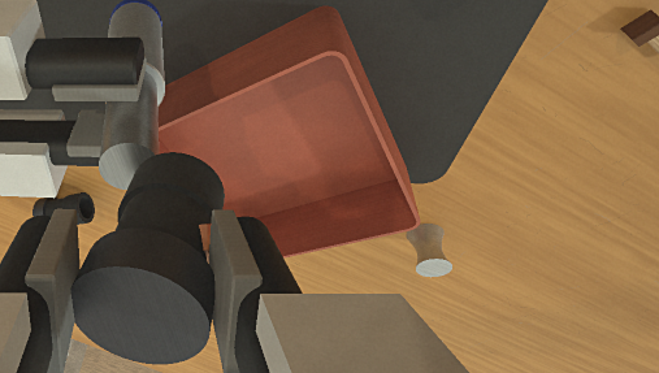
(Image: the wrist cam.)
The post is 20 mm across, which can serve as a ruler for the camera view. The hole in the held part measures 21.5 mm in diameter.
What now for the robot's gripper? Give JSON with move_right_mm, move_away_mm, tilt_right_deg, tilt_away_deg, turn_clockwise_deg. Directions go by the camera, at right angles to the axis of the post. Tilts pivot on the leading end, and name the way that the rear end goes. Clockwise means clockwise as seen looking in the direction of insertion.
{"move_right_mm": -15.6, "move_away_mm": -4.7, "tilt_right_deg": 14, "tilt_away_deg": 6, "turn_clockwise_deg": 0}
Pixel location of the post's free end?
(129, 167)
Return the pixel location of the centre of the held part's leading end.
(177, 192)
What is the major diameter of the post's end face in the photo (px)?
61 px
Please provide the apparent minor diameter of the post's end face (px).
47 px
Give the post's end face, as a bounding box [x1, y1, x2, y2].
[98, 143, 159, 190]
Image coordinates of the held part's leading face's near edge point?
(179, 152)
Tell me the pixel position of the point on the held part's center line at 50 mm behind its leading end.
(138, 314)
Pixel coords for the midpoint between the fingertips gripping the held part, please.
(144, 252)
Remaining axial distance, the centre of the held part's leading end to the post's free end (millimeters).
7 mm
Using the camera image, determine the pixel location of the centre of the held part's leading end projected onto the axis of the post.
(128, 182)
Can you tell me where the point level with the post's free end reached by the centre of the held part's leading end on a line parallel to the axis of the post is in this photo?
(176, 177)
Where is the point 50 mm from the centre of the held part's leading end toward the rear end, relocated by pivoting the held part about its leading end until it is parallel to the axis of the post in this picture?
(188, 332)
